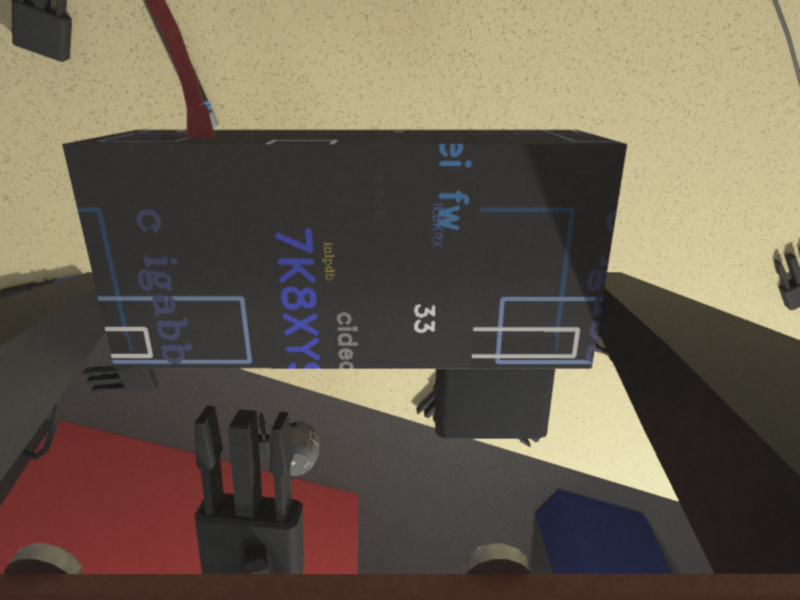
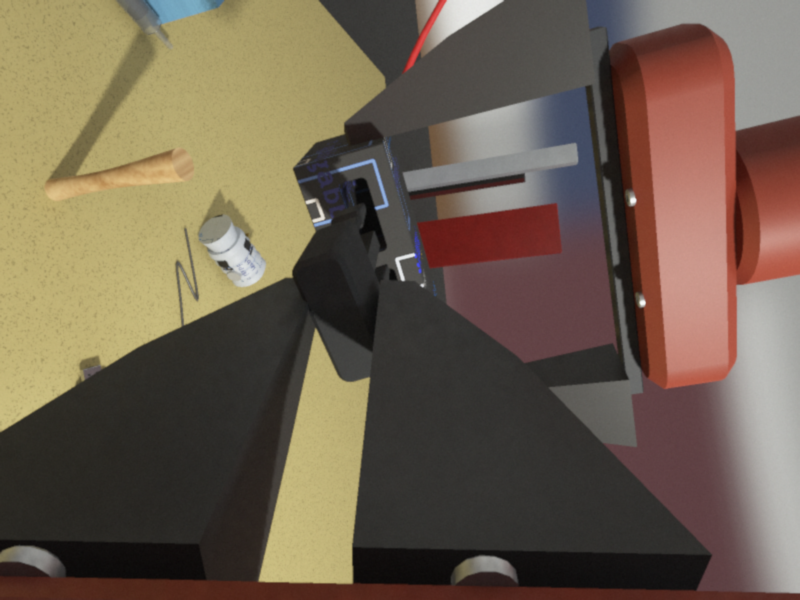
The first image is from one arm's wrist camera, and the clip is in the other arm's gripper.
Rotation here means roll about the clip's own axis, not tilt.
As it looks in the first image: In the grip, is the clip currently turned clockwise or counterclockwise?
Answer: Clockwise

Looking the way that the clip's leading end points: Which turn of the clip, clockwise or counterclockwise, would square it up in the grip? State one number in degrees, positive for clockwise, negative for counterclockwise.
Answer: 21

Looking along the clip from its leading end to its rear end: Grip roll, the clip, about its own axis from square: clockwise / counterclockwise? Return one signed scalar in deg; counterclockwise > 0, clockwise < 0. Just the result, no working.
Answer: -21
